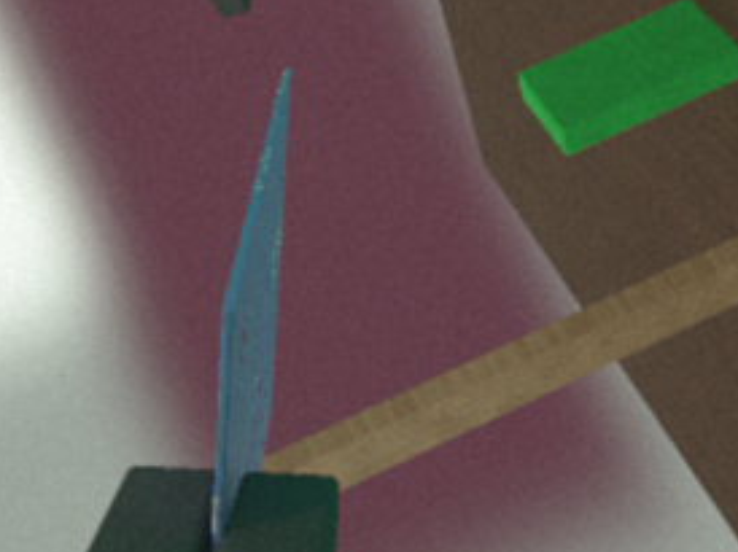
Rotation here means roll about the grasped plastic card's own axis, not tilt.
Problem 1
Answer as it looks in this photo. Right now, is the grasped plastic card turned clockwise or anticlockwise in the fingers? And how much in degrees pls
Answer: clockwise, 2.3°
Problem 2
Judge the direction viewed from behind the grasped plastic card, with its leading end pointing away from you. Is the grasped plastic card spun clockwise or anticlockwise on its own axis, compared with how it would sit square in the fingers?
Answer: clockwise
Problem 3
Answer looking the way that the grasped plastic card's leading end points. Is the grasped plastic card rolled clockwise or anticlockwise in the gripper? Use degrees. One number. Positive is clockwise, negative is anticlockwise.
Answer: 2.3
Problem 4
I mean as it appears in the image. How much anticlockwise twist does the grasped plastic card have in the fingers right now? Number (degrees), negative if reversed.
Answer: -2.3
